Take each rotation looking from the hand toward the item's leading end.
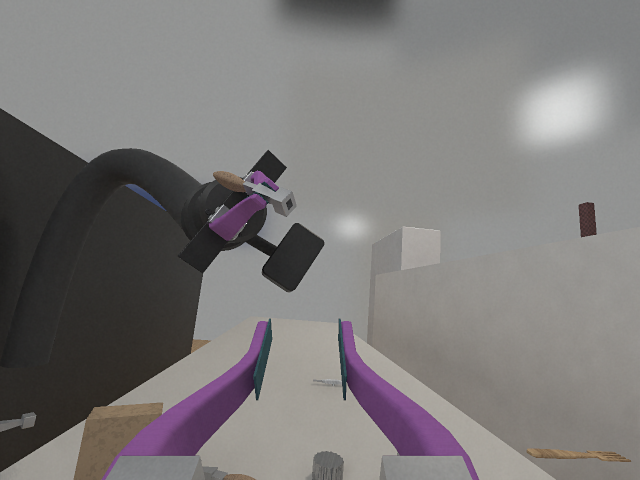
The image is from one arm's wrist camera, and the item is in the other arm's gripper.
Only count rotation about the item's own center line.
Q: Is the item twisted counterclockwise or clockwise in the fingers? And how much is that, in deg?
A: 10° counterclockwise
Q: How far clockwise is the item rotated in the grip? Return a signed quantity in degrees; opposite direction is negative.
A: -10
